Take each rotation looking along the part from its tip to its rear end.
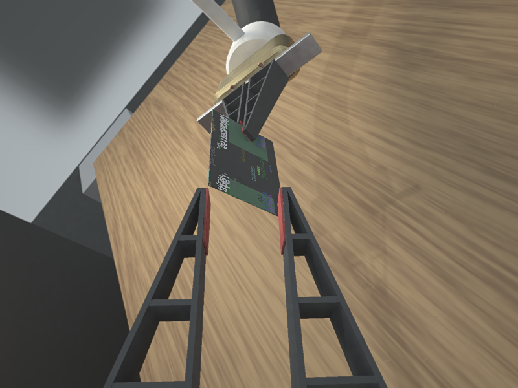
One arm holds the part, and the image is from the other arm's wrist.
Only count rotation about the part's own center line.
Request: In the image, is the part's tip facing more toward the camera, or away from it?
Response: toward
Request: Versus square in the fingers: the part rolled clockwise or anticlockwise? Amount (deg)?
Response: 16° anticlockwise
